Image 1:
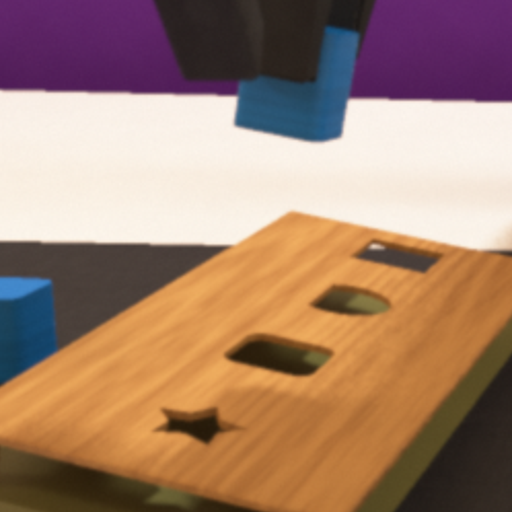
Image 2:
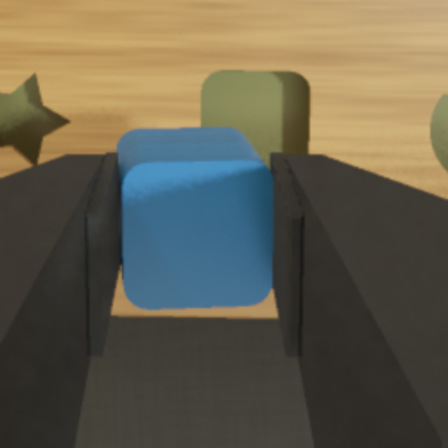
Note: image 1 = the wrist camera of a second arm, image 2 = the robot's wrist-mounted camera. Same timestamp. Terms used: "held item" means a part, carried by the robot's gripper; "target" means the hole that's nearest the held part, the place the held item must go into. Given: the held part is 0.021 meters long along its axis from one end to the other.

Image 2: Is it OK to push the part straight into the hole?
Not yet. Swing the part's back end 6 degrees left, pivoting on its leading end. Move the part 13 mm right. Then slide it straight in.

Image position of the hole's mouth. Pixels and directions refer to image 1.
(280, 354)

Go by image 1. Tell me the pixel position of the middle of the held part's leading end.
(288, 131)

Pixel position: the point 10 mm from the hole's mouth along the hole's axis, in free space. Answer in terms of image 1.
(285, 309)

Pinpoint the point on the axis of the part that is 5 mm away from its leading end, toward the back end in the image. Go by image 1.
(292, 106)

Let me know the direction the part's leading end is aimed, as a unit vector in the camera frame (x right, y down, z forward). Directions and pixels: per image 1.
[-0.17, 0.98, 0.13]

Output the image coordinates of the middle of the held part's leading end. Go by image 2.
(182, 192)

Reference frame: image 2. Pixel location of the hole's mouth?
(255, 125)

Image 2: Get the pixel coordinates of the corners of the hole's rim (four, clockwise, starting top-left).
(201, 69), (312, 71), (308, 179), (199, 177)

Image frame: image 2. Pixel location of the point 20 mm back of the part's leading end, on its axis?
(198, 233)

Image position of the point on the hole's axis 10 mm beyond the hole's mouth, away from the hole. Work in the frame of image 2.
(258, 135)

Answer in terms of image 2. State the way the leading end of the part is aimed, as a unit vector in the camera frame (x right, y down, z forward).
[-0.10, -0.18, 0.98]

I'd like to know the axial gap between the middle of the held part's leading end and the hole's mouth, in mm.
50 mm

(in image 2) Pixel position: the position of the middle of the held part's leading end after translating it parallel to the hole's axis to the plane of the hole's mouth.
(185, 125)

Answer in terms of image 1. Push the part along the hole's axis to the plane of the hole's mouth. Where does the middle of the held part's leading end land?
(259, 373)
